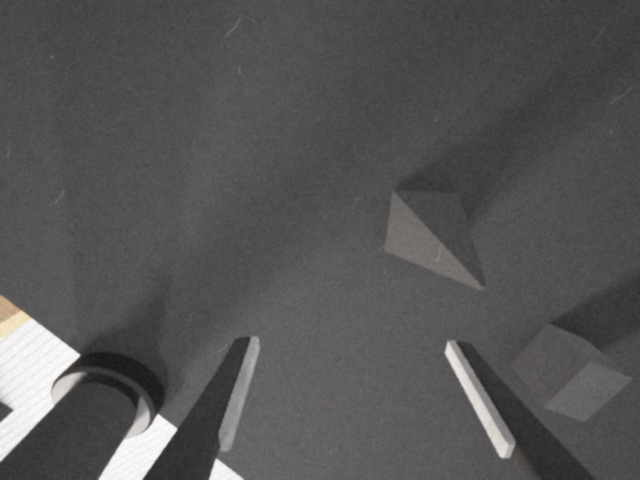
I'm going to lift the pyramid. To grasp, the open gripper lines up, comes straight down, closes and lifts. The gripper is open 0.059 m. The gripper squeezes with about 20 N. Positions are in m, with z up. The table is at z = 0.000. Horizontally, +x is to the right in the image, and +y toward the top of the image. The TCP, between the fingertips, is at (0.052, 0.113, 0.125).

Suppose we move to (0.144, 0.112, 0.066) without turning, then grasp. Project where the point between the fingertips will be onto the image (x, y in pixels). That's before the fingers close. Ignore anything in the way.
(527, 264)

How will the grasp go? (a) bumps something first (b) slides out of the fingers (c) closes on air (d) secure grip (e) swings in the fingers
a

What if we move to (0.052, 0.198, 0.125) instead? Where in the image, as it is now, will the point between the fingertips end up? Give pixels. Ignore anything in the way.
(369, 14)

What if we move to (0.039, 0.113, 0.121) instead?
(312, 336)

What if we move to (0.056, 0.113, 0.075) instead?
(351, 271)

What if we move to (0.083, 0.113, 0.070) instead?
(406, 266)
